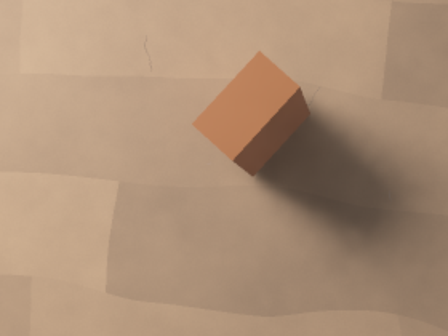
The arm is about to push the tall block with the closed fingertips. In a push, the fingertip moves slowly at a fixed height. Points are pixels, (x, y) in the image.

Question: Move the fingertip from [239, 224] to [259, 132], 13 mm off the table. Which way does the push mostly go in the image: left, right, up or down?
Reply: up

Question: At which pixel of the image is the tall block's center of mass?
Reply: [255, 118]

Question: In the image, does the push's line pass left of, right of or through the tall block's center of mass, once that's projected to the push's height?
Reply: Through it

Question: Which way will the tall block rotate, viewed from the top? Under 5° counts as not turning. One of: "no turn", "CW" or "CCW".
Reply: no turn
